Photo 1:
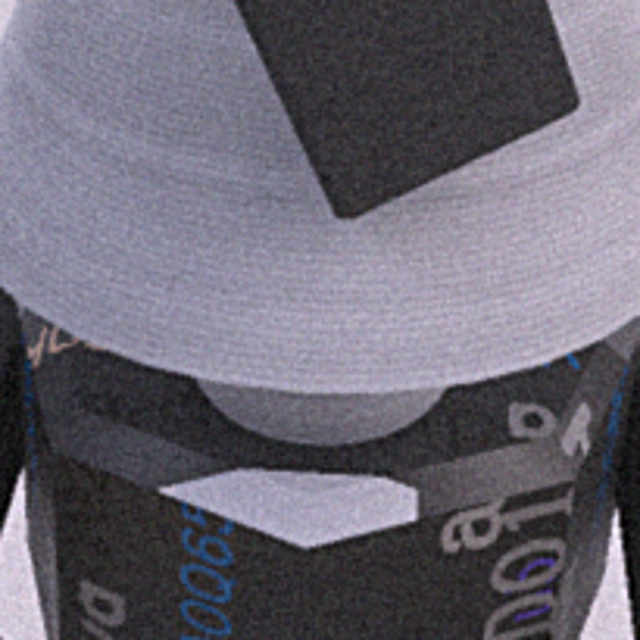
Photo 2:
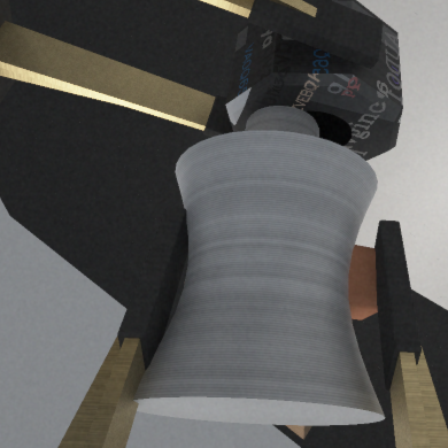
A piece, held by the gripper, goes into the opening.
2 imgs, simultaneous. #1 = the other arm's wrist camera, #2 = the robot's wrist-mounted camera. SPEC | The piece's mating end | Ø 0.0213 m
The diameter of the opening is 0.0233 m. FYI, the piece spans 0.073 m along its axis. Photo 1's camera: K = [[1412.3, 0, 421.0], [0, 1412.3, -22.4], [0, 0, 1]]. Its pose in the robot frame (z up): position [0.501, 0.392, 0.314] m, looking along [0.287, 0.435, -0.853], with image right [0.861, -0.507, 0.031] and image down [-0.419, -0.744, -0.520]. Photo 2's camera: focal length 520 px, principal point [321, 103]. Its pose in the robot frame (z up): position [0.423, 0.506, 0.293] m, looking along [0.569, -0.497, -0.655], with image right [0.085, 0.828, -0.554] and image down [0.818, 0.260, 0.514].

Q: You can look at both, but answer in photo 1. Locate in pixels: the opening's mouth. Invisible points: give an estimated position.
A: [334, 283]
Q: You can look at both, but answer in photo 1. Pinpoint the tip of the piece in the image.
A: [323, 355]
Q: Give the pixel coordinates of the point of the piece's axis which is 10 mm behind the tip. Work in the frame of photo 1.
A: [328, 249]
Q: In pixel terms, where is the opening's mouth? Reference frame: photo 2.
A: [313, 133]
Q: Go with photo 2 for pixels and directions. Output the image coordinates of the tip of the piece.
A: [282, 125]
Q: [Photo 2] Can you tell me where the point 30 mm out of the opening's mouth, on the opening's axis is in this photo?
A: [308, 228]
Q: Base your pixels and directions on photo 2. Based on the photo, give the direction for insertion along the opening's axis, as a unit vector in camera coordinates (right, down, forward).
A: [0.03, -0.81, 0.58]
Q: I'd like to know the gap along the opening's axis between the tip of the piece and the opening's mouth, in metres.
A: 0.0002
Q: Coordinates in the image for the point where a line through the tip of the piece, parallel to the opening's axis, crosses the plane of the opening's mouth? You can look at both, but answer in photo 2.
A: [282, 125]
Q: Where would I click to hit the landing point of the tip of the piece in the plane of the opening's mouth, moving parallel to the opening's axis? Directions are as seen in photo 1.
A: [323, 356]
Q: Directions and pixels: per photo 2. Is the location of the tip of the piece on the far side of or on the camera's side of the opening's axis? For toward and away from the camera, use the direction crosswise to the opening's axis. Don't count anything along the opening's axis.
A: camera's side
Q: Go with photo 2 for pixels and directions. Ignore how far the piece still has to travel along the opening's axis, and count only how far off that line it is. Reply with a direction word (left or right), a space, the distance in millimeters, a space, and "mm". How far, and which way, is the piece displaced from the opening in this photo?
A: left 9.2 mm
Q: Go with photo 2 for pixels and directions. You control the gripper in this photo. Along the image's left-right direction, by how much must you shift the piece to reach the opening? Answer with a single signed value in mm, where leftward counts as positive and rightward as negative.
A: -9.2 mm
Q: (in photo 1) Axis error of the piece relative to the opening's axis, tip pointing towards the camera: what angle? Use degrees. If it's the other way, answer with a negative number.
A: 0
